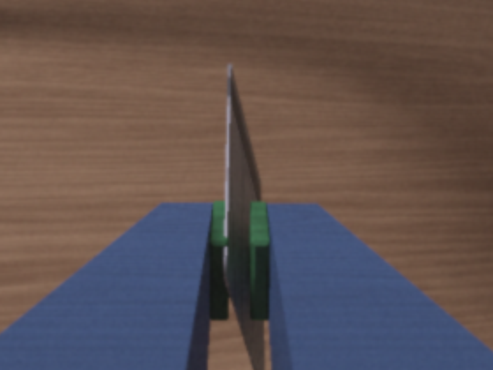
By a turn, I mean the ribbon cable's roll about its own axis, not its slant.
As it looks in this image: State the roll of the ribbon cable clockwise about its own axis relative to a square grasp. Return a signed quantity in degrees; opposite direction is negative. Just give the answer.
-13

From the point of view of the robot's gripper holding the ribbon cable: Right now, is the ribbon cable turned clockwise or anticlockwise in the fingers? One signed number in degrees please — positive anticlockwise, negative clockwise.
13

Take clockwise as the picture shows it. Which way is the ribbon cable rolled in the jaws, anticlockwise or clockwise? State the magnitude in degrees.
Anticlockwise, 13 degrees

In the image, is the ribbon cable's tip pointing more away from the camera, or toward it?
Away
